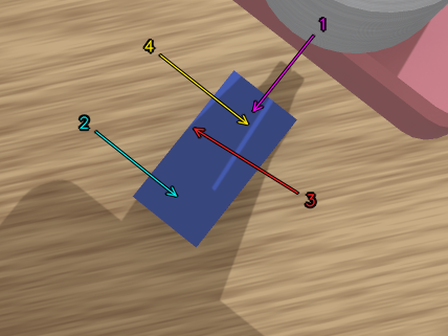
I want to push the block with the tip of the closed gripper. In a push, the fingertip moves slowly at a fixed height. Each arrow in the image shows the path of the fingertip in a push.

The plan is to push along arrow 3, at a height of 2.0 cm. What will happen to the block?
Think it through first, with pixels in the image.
The push goes from (297, 192) to (194, 128).
In the image, it goes mostly left.
The center of mass is at (215, 159).
The push's line passes above the center of mass.
Pushing left, above the center of mass, turns it counterclockwise.
Answer: It slides, and turns counterclockwise by about 40° (seen from above).
